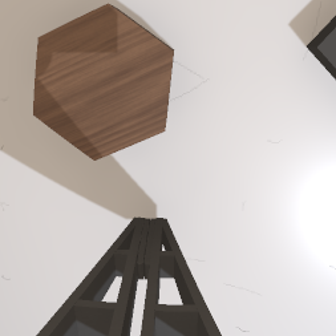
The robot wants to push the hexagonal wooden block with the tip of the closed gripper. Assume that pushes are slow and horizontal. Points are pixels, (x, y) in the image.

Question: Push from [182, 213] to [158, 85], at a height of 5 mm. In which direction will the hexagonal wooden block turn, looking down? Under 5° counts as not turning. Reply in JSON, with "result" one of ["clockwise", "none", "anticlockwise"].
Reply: {"result": "anticlockwise"}
